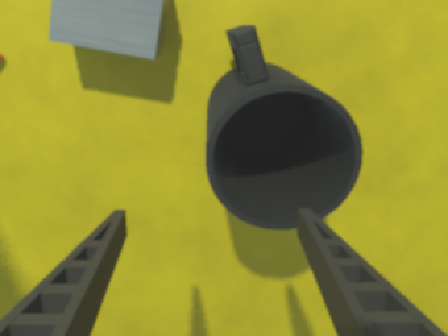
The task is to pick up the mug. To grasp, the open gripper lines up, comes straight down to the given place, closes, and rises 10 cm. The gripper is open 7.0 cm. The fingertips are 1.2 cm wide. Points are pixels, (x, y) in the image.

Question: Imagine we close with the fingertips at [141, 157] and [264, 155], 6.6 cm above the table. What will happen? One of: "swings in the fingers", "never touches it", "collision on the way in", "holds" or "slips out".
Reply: holds
